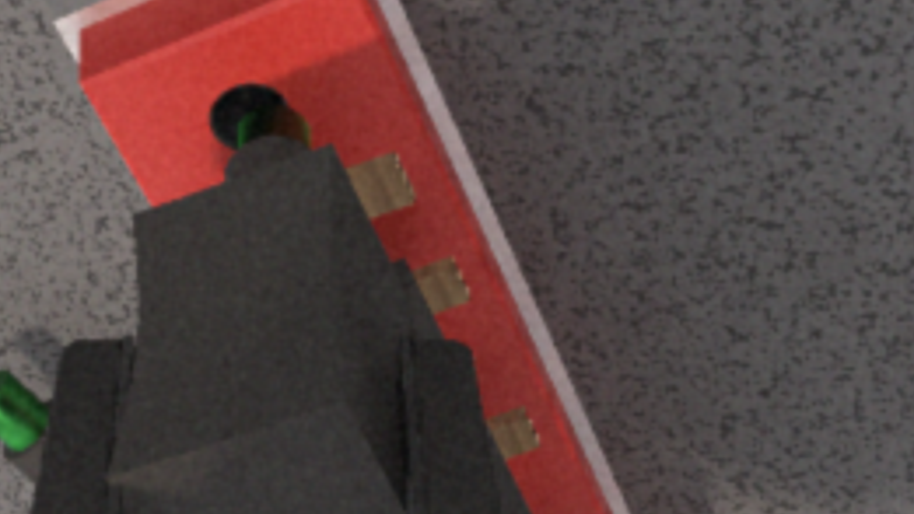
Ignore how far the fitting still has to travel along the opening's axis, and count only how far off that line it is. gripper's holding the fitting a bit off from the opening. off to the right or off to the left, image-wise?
to the right
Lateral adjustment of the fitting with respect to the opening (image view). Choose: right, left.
Left
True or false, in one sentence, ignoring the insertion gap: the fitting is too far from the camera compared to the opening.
True, it is too far from the camera.
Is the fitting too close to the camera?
No.
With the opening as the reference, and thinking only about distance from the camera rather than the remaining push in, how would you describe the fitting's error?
Further from the camera than the target
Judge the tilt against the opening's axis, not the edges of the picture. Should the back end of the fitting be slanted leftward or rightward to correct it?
It should be slanted rightward.
